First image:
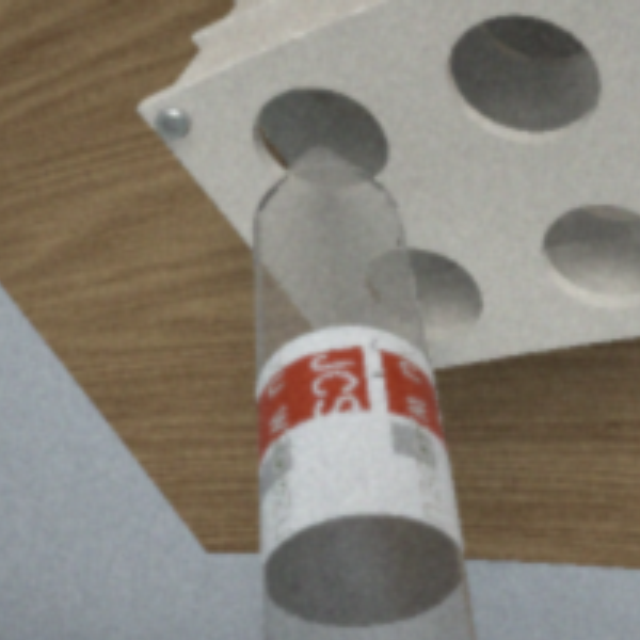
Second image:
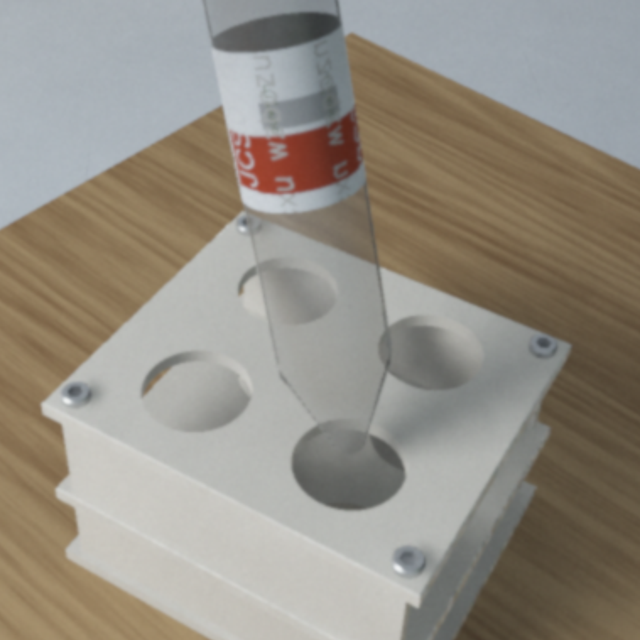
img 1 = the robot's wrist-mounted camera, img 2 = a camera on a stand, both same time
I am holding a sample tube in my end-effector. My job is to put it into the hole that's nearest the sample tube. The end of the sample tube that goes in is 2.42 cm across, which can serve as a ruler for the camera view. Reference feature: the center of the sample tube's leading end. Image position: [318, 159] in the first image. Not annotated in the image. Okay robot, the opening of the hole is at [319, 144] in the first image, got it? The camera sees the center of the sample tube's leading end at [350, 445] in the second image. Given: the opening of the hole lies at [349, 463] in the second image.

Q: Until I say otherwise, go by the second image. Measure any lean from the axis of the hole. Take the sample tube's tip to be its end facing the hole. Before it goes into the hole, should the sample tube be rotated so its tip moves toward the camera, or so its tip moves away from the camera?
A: It should be rotated so its tip moves away from the camera.
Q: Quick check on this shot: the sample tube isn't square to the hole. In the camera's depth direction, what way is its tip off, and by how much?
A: Toward the camera, 14°
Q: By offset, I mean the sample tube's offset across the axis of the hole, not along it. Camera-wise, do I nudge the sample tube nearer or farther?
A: nearer
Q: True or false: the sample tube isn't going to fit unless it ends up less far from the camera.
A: True
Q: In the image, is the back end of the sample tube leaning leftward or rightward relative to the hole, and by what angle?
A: Leftward, 12°
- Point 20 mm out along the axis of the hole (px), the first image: [289, 205]
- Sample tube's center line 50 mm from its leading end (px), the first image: [339, 337]
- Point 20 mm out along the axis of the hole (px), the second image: [354, 400]
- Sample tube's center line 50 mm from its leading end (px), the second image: [313, 238]
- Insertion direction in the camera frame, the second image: [-0.04, 0.76, 0.65]
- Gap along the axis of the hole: 4.5 mm
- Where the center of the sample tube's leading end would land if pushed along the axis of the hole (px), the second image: [349, 459]
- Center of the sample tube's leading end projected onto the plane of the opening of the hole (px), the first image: [325, 147]
